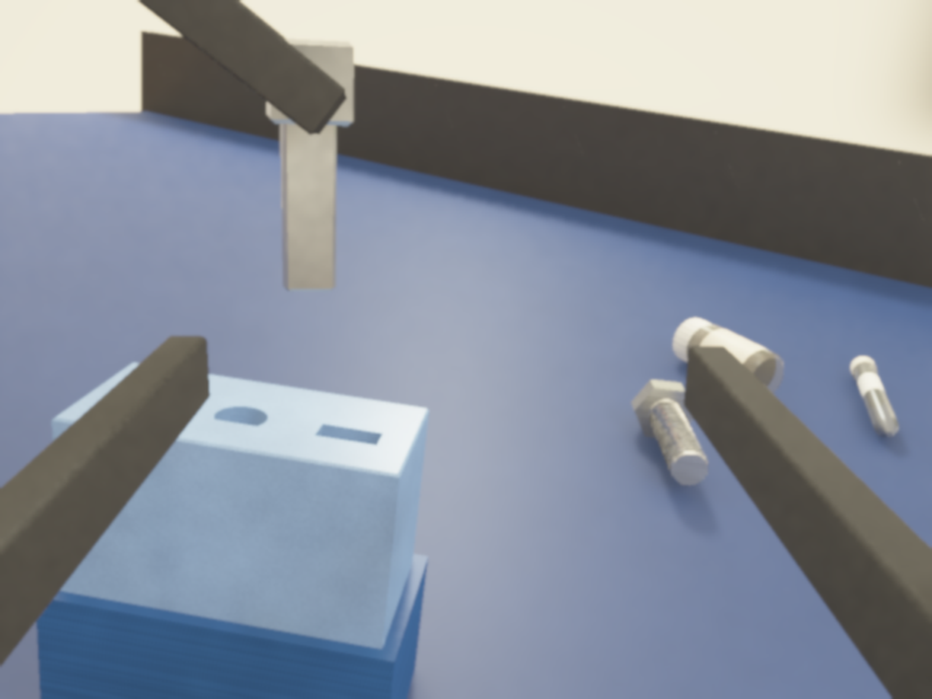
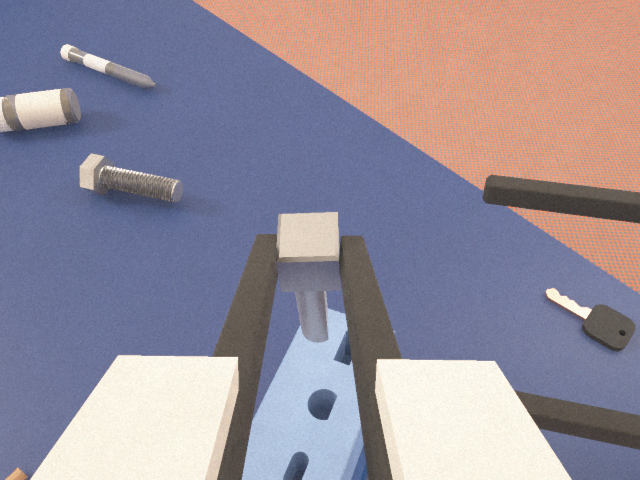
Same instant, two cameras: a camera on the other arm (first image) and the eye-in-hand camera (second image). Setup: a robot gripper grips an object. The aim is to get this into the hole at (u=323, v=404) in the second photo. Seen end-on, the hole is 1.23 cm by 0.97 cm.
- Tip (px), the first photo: [309, 288]
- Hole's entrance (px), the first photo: [241, 416]
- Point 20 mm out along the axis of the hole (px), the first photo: [244, 335]
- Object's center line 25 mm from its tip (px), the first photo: [308, 177]
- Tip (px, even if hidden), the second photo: [318, 328]
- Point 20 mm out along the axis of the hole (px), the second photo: [323, 380]
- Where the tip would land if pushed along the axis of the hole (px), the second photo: [319, 369]
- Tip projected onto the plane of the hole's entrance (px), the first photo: [301, 413]

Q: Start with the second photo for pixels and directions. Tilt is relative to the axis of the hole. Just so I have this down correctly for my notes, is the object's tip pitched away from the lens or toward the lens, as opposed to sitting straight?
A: Away

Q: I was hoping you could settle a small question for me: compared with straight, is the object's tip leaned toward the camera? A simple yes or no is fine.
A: No

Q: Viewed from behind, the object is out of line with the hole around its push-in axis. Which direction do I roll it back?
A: Clockwise

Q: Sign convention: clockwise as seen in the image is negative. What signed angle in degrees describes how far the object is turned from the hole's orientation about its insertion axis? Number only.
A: 22

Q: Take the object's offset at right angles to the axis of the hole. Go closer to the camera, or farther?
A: Closer.
